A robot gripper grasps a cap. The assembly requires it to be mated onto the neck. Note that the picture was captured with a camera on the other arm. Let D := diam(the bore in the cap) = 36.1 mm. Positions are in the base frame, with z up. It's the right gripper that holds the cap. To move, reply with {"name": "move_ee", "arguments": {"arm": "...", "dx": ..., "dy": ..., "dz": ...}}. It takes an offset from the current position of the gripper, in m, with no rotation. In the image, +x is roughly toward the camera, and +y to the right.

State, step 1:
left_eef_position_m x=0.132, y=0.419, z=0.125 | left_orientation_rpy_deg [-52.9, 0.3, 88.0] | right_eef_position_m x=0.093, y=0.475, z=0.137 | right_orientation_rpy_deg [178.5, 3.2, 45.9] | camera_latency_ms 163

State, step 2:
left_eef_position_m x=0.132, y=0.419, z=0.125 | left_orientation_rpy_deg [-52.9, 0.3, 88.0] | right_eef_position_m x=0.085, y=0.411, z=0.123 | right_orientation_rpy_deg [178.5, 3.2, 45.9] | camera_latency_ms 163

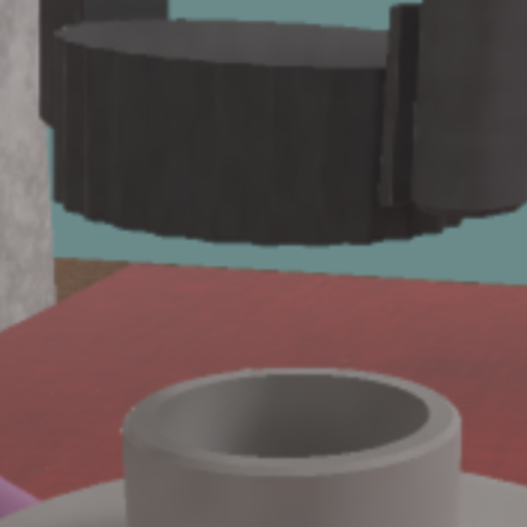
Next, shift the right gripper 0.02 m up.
{"name": "move_ee", "arguments": {"arm": "right", "dx": 0.000, "dy": 0.000, "dz": 0.020}}
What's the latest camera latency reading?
163 ms
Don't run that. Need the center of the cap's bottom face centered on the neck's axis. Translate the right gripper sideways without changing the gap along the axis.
{"name": "move_ee", "arguments": {"arm": "right", "dx": -0.001, "dy": 0.003, "dz": 0.000}}
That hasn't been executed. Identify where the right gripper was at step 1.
x=0.093, y=0.475, z=0.137
